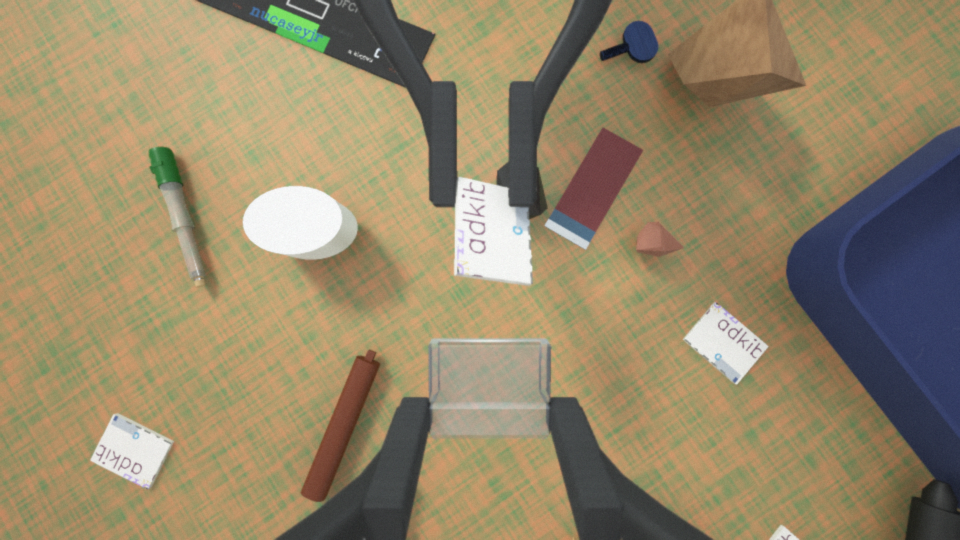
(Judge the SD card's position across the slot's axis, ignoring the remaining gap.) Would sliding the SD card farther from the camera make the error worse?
Yes
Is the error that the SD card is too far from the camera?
Yes
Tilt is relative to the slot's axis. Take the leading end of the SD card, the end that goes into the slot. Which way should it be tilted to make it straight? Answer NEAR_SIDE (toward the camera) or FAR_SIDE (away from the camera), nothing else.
FAR_SIDE
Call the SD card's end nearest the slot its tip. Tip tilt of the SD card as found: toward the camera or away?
As found, the tip is tilted 27° toward the camera.
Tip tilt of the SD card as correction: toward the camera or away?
As correction, the tip should be tilted 27° away from the camera.
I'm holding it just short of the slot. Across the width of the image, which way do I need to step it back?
To the left.
